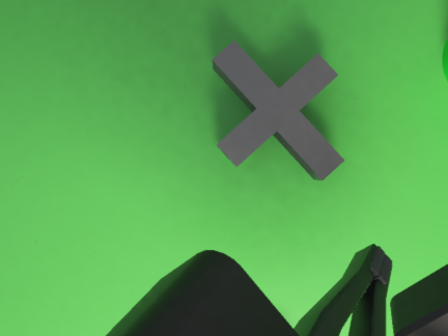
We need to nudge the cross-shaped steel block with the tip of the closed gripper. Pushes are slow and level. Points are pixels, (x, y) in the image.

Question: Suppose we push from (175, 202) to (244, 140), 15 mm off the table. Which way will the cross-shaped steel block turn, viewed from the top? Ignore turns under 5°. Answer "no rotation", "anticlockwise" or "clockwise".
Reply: no rotation
